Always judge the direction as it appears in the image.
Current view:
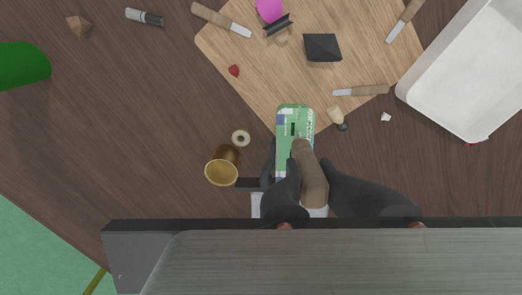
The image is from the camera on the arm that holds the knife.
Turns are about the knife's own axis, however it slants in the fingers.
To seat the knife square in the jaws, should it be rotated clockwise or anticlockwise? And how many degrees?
0 degrees
